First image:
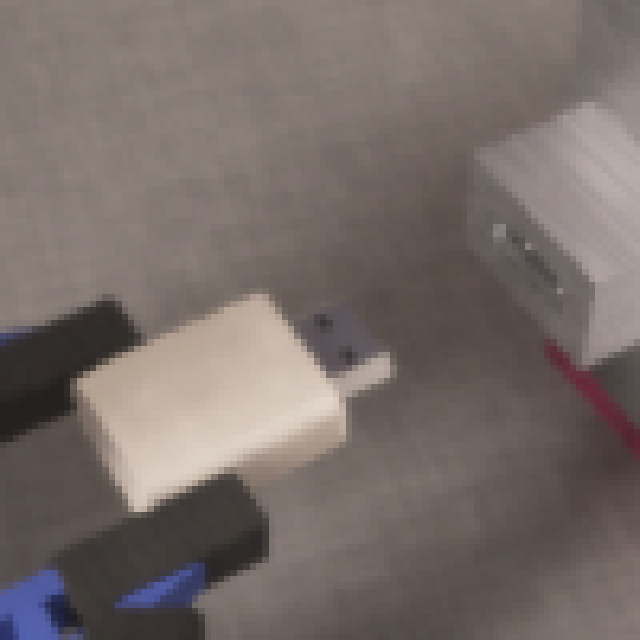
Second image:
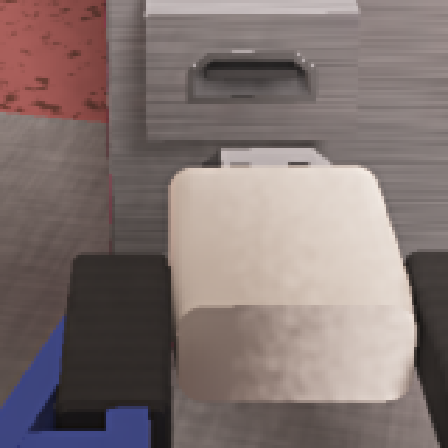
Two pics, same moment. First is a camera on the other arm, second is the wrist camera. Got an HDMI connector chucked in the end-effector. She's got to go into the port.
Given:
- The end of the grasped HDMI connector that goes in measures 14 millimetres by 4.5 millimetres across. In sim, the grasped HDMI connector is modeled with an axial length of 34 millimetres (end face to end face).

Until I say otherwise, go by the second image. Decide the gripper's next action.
It's lined up and straight, so push it straight in.
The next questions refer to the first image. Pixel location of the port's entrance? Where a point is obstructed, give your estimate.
(526, 261)
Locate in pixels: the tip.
(365, 336)
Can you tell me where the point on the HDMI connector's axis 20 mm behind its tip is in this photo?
(221, 405)
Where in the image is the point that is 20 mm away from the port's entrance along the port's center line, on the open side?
(396, 323)
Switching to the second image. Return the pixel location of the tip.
(266, 167)
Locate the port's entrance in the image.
(251, 77)
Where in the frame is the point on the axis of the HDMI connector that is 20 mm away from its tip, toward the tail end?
(281, 265)
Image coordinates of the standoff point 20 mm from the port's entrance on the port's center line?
(263, 149)
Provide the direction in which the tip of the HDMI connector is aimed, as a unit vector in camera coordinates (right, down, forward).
[0.01, -0.28, 0.96]
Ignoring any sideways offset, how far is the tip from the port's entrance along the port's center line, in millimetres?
24.5 mm
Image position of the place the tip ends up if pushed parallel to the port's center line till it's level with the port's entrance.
(251, 76)
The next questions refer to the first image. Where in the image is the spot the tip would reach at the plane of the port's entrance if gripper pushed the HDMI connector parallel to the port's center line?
(526, 260)
